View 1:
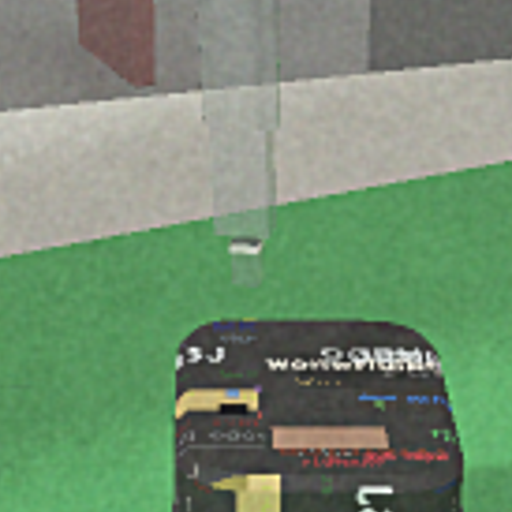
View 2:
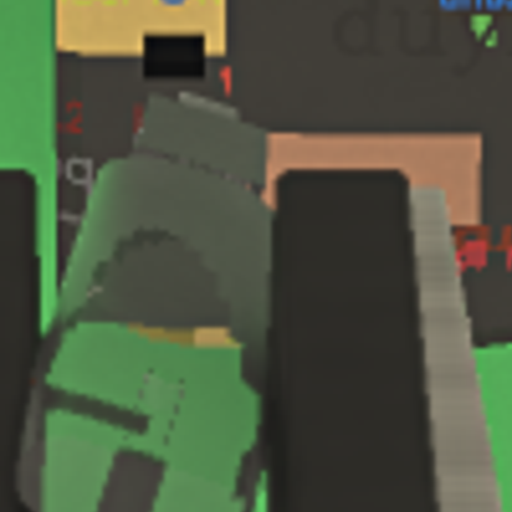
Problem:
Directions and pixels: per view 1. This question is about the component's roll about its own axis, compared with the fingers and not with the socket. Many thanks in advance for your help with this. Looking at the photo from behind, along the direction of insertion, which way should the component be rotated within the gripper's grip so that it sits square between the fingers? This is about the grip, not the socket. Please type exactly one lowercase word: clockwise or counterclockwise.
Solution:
counterclockwise
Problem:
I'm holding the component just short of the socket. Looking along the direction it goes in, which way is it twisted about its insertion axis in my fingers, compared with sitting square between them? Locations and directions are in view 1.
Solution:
Clockwise
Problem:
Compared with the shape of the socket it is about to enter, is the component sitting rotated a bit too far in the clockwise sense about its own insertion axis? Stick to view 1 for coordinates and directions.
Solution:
Yes
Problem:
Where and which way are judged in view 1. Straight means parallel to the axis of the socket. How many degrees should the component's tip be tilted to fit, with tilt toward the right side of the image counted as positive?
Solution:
-3°
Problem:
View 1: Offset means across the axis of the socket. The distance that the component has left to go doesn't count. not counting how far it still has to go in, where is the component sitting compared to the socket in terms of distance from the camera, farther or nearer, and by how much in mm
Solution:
nearer, 0.8 mm
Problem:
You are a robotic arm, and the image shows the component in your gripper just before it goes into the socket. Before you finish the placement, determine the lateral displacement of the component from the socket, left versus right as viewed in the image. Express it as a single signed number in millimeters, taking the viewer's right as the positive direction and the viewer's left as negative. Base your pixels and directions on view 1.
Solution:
+1.9 mm
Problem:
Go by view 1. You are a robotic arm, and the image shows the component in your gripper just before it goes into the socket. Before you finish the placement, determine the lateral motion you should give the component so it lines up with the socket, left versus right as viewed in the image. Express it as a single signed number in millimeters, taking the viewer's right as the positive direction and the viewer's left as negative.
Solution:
-1.9 mm
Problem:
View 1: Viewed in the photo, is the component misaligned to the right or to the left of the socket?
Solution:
Right
